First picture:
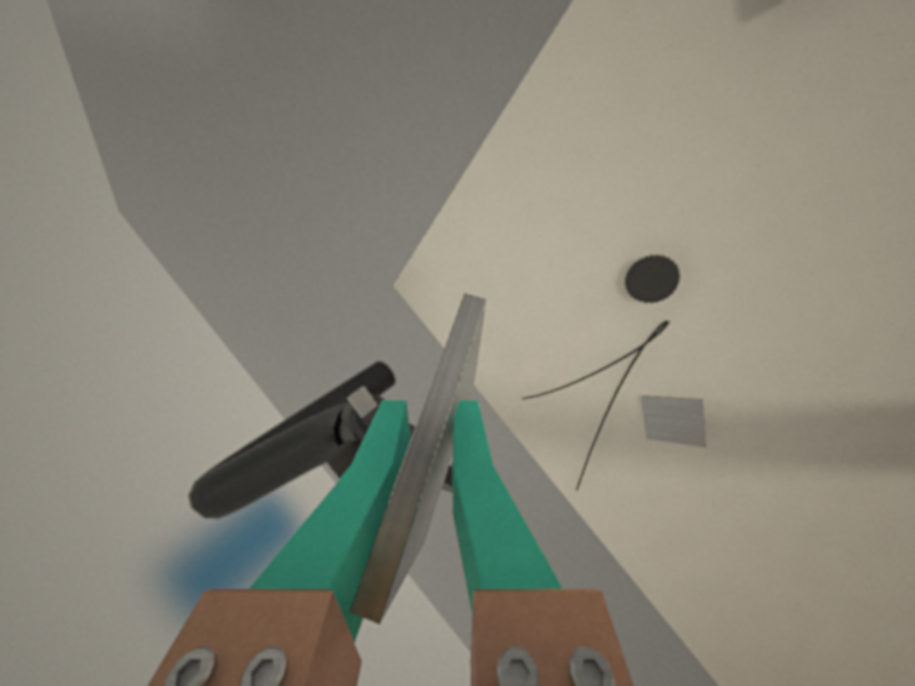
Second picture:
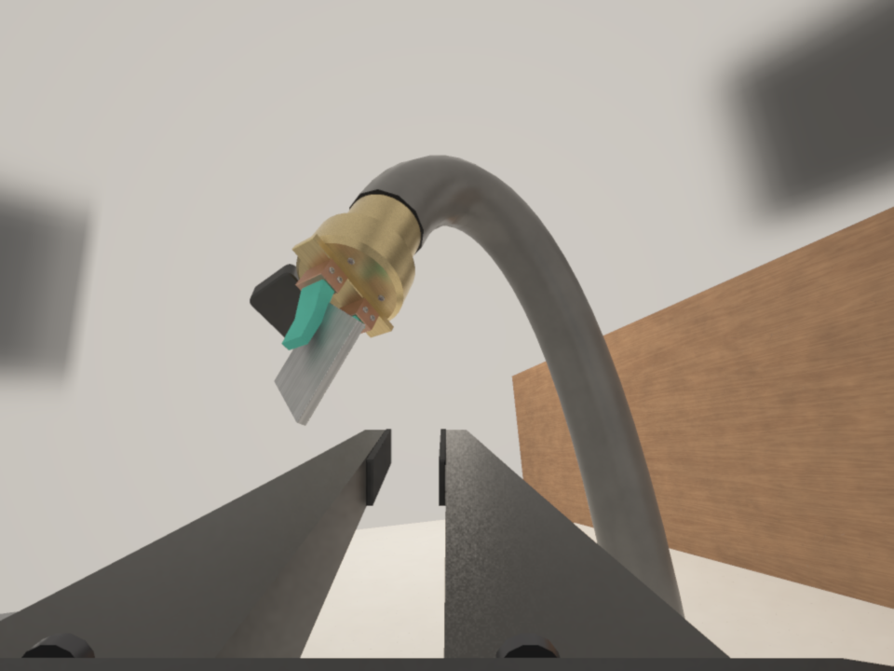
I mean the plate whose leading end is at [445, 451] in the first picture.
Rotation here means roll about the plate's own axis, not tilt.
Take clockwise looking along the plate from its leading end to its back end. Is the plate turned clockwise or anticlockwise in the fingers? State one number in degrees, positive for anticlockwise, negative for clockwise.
18
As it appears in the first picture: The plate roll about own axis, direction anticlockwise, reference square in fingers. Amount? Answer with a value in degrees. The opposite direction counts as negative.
-18
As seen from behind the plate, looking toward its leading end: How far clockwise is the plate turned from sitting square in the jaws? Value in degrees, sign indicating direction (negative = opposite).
18
